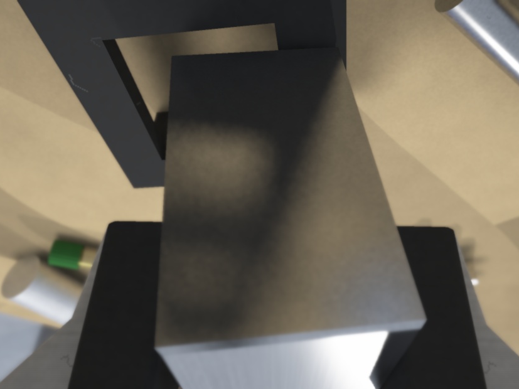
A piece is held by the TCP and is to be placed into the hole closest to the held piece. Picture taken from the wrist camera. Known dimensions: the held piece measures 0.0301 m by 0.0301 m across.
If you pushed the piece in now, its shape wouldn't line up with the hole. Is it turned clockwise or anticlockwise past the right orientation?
It's turned clockwise past it.
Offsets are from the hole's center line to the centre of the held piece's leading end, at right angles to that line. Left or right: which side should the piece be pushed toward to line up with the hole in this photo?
left
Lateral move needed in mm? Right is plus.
-10 mm
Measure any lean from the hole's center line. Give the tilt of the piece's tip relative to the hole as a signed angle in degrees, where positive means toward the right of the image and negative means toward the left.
-7°
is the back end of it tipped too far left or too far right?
right
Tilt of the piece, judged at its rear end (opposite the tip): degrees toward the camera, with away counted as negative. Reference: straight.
2°
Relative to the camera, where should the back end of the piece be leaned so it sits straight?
Away from the camera
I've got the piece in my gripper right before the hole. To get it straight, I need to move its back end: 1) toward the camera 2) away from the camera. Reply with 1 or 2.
2
